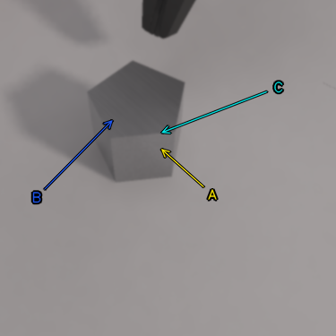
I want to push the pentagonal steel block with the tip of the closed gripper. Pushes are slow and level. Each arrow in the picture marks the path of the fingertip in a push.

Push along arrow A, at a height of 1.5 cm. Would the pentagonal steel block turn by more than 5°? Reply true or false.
false
